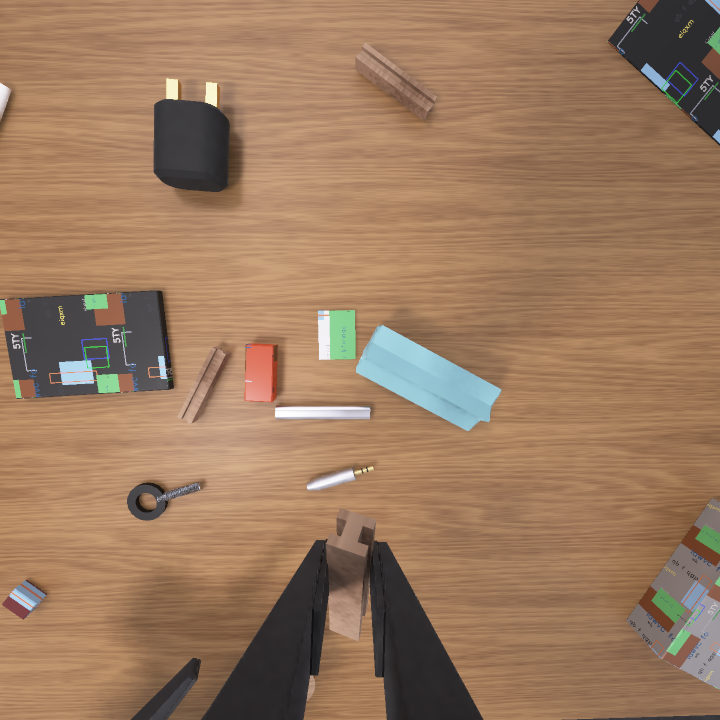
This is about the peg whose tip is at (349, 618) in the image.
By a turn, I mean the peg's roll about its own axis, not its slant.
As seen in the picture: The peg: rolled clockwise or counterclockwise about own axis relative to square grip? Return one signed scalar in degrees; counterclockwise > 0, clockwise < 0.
-17

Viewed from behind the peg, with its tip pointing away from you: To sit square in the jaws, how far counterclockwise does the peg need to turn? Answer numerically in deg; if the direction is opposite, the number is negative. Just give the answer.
17

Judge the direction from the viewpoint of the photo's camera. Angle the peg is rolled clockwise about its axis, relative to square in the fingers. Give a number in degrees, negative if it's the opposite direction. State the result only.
17

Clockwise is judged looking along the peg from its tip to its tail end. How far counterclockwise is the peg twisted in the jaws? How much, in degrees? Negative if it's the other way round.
17
